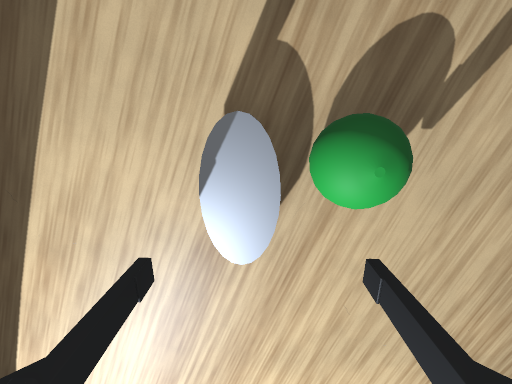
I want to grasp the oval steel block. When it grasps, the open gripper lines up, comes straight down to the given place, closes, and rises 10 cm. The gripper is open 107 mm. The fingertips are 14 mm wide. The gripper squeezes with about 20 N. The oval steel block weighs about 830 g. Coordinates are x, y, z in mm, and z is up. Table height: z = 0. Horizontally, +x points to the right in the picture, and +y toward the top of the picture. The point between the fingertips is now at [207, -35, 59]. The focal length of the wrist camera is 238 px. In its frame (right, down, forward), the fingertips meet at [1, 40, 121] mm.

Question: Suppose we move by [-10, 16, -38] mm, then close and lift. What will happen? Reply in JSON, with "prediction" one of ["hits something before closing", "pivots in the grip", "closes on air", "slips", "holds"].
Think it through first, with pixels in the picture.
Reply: Open fingertips: [159, 211] and [325, 212]
Their height above the table: 20 mm
Way in: clear.
The fingers overlap it by 10 mm from their tips.
Width at the pads: 46 mm
Once gripped, the pads press on it head-on.
Weight: about 830 g
Center of mass: [241, 188], 14 mm horizontally from the middle of where it's gripped
The pads can hold that.
Answer: {"prediction": "holds"}
